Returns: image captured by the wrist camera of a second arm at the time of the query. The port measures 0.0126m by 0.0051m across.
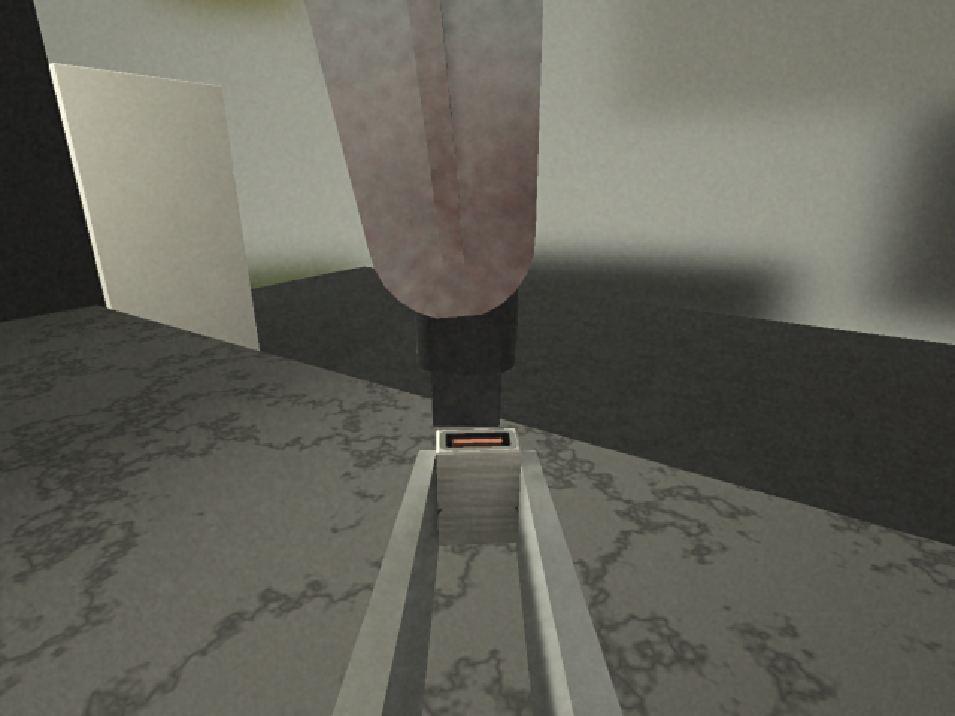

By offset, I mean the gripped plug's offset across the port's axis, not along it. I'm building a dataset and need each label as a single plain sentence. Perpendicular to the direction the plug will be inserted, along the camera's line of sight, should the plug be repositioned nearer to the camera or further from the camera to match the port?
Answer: It should be repositioned further from the camera.

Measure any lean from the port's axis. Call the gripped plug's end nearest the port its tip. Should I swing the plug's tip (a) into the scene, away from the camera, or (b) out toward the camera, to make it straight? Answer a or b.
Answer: b

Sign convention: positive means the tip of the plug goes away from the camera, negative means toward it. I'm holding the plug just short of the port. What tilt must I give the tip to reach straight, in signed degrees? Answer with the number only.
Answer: -4

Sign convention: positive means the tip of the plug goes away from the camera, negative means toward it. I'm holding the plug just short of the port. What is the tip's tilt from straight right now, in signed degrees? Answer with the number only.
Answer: 4

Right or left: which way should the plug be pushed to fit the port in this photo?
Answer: It should be pushed to the right.

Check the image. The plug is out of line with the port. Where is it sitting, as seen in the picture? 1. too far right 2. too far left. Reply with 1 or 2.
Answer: 2
